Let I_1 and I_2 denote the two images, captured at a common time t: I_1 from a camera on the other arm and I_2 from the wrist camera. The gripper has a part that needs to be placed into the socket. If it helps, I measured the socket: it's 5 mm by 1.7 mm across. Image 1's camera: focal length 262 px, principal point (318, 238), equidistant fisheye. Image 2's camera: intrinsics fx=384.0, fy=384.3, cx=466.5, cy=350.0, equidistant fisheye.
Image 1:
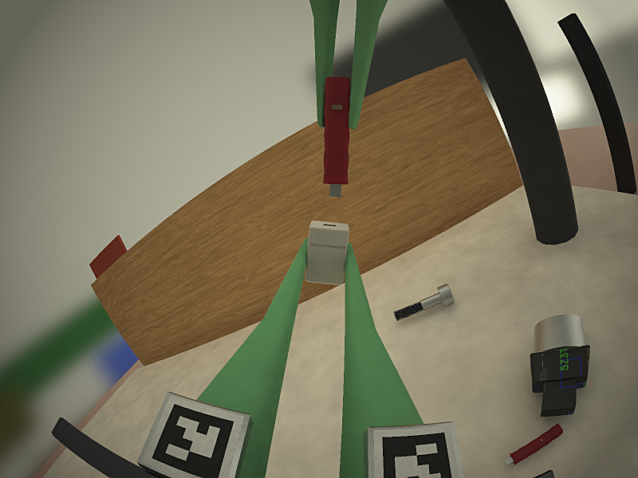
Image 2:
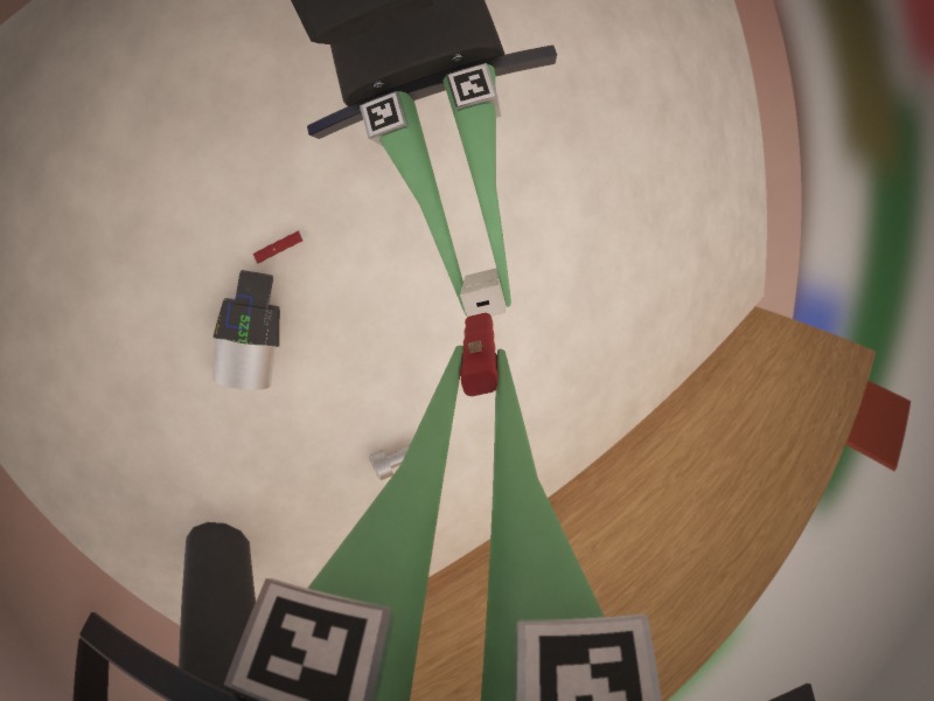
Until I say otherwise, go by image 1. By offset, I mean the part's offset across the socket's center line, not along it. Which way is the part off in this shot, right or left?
It's off to the right.
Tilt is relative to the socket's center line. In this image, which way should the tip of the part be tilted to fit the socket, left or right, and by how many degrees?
Left, 4 degrees
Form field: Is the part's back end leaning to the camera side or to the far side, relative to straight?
The back end leans 3° to the camera side.
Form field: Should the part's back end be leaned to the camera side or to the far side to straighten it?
The back end should be leaned 3° to the far side.
